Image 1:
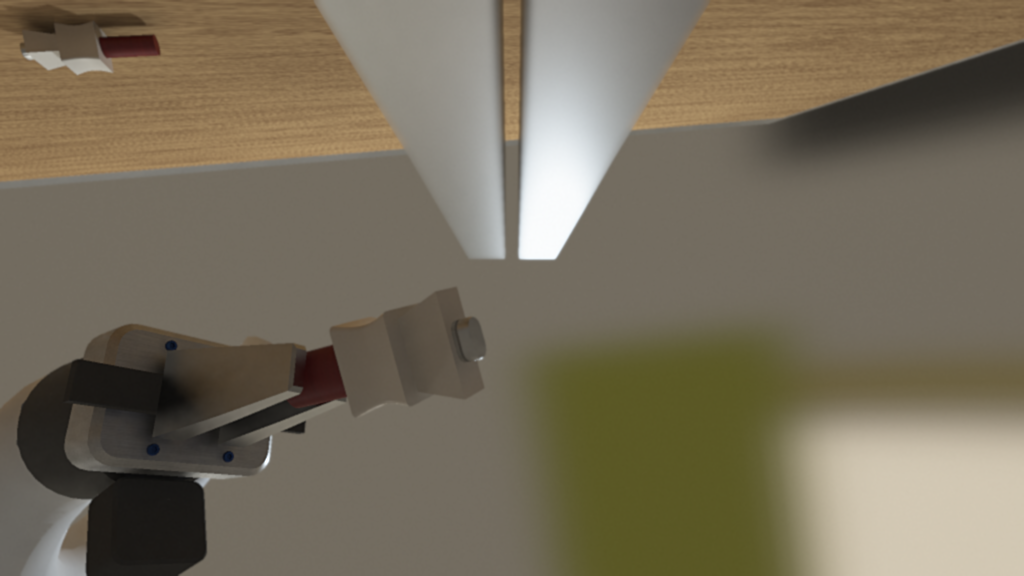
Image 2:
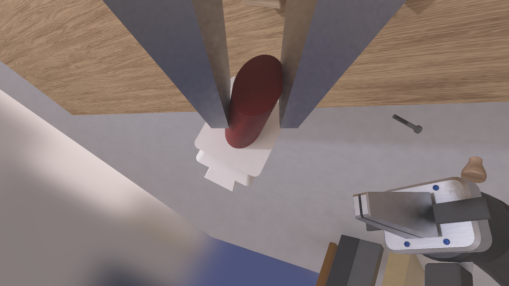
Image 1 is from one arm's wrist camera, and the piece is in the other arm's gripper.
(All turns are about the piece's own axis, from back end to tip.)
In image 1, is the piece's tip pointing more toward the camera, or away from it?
Toward

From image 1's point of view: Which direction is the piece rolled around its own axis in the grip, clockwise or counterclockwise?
Counterclockwise

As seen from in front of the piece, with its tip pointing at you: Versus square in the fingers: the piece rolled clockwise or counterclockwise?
Counterclockwise

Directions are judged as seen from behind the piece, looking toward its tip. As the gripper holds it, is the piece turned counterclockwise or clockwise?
Clockwise

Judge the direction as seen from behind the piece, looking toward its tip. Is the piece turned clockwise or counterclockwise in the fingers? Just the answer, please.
Clockwise
